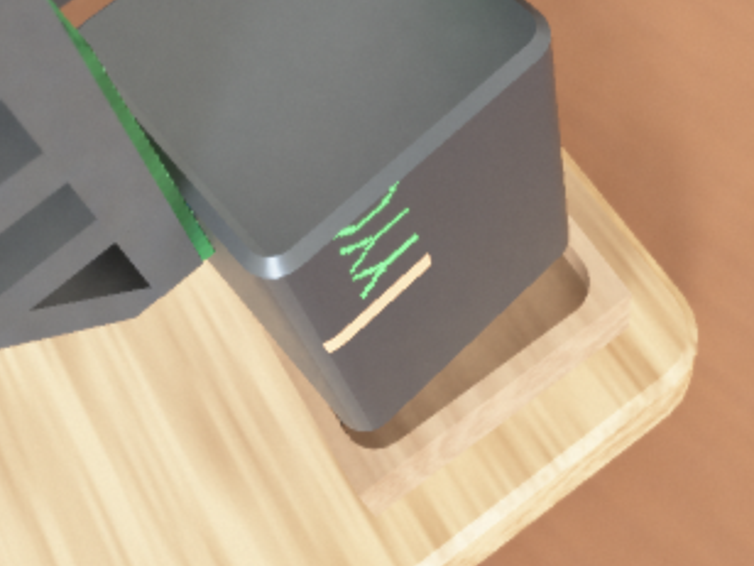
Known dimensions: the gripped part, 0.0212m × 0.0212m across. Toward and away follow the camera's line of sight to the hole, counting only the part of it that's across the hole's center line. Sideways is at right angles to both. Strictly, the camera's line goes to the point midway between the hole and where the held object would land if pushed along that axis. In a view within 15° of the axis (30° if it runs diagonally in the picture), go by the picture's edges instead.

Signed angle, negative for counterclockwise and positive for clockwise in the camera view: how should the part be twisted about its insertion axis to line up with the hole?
8°

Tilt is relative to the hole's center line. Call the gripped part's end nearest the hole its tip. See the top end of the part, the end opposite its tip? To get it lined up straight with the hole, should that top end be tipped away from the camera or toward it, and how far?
Toward the camera, 2 degrees.

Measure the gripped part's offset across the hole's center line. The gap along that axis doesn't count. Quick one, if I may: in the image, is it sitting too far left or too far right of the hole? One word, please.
left

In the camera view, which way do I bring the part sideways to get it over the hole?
To the right

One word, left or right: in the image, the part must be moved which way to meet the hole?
right

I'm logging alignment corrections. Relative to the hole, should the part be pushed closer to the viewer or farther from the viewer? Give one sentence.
It should be pushed farther from the viewer.

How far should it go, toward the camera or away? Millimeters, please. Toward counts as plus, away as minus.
-1.2 mm
